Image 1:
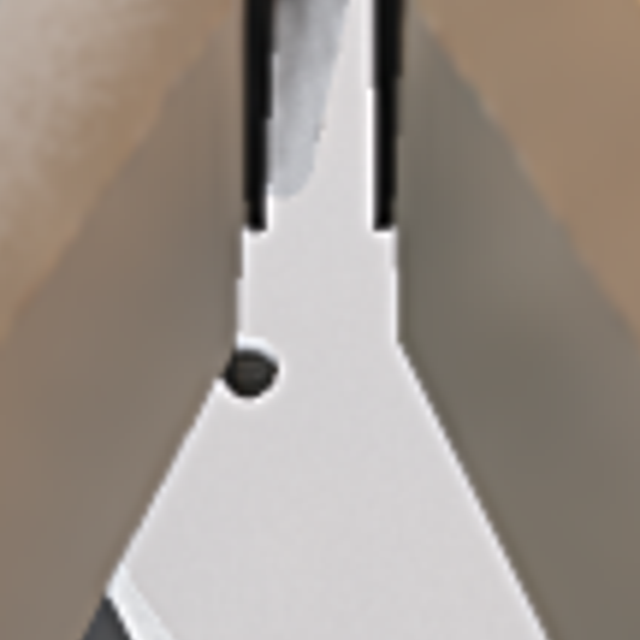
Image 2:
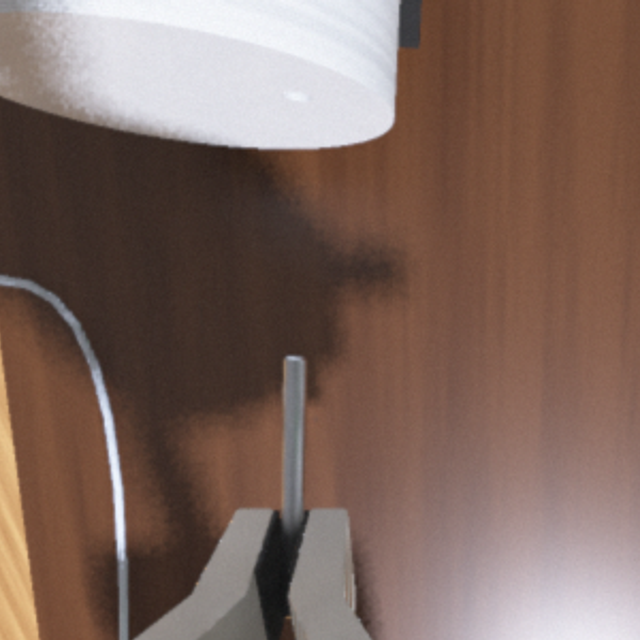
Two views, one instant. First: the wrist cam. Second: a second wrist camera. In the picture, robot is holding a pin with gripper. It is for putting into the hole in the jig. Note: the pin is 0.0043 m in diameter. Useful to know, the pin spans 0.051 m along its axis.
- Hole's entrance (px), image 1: [249, 367]
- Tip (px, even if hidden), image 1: [279, 168]
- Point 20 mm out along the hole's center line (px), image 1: [261, 300]
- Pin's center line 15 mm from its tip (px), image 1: [294, 86]
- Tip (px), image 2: [295, 356]
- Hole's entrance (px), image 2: [297, 96]
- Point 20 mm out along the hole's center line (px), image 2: [295, 223]
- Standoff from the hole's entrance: 43 mm
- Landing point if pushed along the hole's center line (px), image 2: [300, 101]
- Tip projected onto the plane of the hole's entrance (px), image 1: [249, 335]
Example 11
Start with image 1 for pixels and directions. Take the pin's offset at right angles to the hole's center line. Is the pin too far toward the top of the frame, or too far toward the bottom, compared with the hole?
Too far toward the top
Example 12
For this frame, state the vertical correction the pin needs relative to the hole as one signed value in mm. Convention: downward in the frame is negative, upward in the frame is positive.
-2 mm
